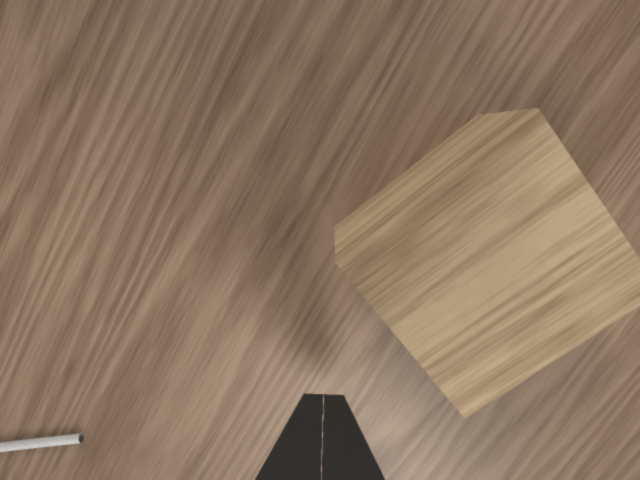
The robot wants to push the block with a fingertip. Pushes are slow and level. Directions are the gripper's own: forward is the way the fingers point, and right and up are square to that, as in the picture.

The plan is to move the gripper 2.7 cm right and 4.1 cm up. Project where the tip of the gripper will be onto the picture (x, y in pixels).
(425, 288)

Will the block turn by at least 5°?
No
